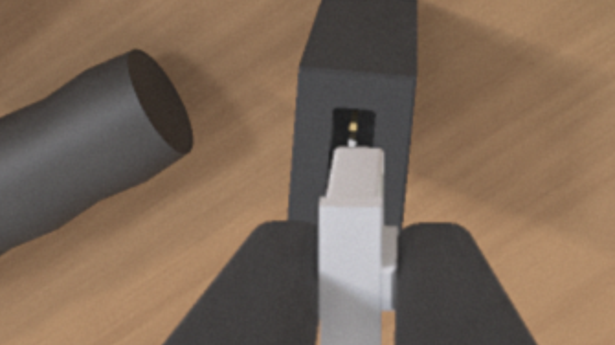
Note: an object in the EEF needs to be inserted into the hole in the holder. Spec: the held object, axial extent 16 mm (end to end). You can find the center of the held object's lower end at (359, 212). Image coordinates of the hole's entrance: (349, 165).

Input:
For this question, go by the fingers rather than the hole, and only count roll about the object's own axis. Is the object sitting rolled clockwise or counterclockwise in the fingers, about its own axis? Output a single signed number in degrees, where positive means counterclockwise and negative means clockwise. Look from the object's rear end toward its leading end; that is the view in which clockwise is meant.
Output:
0.0
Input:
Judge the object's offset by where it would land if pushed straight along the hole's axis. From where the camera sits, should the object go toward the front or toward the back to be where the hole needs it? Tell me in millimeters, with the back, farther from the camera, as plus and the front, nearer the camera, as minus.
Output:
+3.9 mm
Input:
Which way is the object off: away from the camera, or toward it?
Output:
toward
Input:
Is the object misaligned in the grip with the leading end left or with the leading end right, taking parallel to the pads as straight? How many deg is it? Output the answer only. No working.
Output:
0.0°
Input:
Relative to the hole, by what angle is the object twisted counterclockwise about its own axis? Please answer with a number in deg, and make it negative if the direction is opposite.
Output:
4.8
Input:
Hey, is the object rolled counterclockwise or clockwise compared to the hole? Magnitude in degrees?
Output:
counterclockwise, 4.8°
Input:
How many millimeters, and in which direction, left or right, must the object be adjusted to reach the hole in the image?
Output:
1.6 mm, left
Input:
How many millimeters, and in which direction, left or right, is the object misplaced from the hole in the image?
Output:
1.6 mm, right
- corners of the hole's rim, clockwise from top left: (332, 106), (376, 110), (366, 222), (323, 218)
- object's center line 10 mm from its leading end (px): (354, 258)
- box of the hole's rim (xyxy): [323, 106, 376, 222]
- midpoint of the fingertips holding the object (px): (362, 252)
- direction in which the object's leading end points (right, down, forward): [0.01, -0.19, 0.98]
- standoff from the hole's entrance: 22.1 mm
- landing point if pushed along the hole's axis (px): (368, 134)
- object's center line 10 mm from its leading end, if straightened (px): (354, 258)
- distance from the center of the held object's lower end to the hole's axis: 4.2 mm
